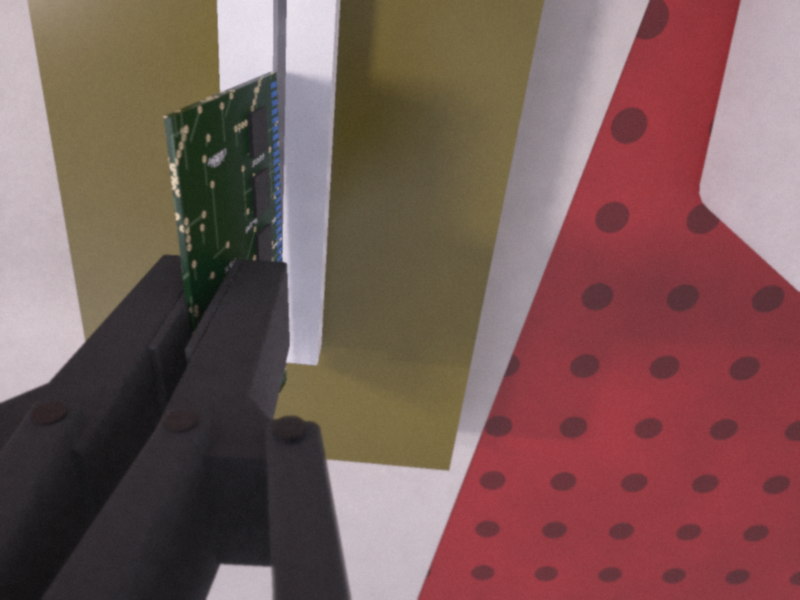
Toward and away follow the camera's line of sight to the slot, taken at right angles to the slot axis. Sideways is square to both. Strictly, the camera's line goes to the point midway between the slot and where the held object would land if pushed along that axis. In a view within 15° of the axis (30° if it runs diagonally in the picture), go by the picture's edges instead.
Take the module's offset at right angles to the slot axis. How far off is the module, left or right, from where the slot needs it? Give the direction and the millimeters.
6.9 mm right
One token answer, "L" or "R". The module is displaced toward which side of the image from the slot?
R
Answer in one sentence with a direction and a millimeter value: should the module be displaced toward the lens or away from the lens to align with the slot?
It should be displaced 13.4 mm toward the lens.
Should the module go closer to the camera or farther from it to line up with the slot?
Closer
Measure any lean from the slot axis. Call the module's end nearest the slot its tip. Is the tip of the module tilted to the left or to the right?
The tip is tilted to the right.
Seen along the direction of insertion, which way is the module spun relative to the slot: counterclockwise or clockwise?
It's spun counterclockwise.
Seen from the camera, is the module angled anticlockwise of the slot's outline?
Yes
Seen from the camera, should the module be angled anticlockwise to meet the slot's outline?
No
